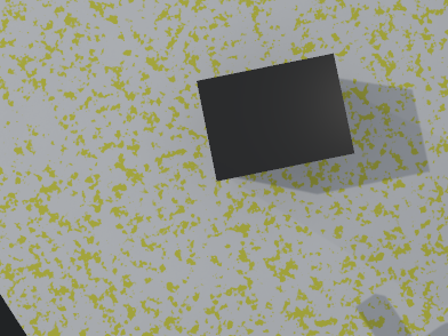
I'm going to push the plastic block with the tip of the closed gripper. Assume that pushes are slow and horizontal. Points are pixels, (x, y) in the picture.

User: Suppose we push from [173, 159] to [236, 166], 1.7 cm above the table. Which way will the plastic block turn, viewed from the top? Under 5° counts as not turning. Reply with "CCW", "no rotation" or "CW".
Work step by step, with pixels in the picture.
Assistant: In the picture, it goes mostly right.
The center of mass is at [271, 121].
The push's line passes below the center of mass.
Pushing right, below the center of mass, turns it counterclockwise.
Answer: CCW
